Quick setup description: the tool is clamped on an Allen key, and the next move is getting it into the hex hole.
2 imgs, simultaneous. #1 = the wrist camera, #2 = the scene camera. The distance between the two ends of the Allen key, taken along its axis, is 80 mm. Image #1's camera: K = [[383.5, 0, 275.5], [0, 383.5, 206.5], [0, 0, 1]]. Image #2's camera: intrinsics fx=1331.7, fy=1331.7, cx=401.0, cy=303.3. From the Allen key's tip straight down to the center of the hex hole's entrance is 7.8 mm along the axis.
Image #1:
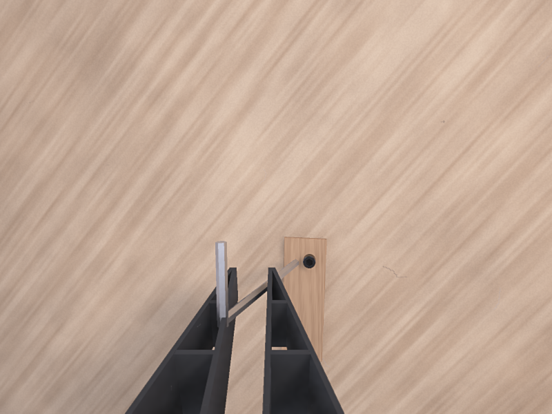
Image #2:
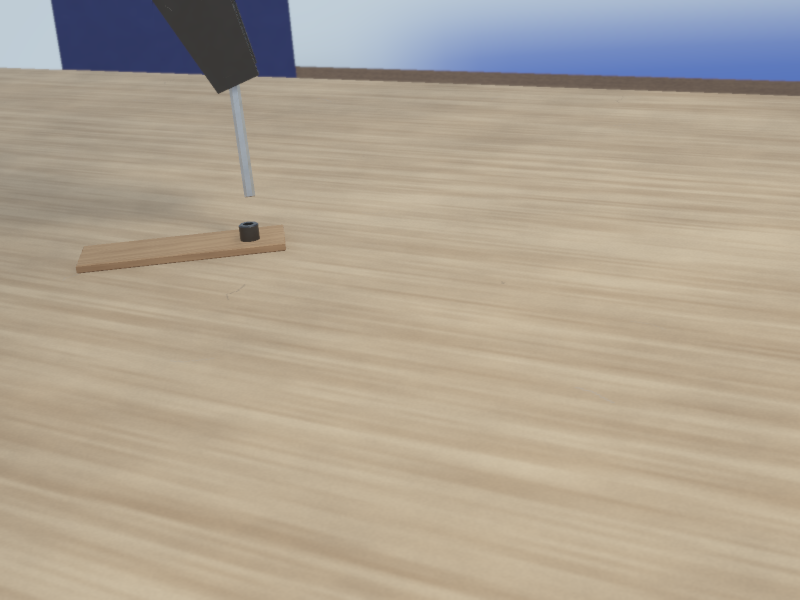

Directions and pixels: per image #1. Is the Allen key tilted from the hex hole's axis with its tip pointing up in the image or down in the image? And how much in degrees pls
Up, 1°
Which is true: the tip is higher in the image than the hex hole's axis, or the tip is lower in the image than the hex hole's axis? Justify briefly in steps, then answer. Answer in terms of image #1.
Tip at (295,262), hex hole at (309,262)
Gap along the axis ≈ 7.8 mm
Pushed straight in, it lands at (296,258)
Its miss has a component of 3.1 px up in the image
Scale that way ≈ 1.78 px/mm
Offset = 3.1 / 1.78 = 1.7 mm
Final answer: Higher
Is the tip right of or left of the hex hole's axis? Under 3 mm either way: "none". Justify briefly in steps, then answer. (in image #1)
Tip at (295,262), hex hole at (309,262)
Gap along the axis ≈ 7.8 mm
Pushed straight in, it lands at (296,258)
Its miss has a component of 12.5 px left
Scale that way ≈ 1.82 px/mm
Offset = 12.5 / 1.82 = 6.9 mm
Final answer: Left
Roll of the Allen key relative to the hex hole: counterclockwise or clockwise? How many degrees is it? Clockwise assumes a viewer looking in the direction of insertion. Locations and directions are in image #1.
Hard to tell from this view: probably between 17° clockwise and 17° counterclockwise. I'd look again from closer, or from another side.
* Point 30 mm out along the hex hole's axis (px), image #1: (307,278)
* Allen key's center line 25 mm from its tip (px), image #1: (279,276)
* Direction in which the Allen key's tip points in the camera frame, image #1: [0.37, -0.12, 0.92]
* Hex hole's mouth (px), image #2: (248,223)
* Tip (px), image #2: (250,196)
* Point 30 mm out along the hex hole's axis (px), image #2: (237,140)
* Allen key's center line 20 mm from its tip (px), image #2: (241,140)
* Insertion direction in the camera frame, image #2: [0.08, 0.94, 0.34]
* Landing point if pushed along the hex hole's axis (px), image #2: (252,218)
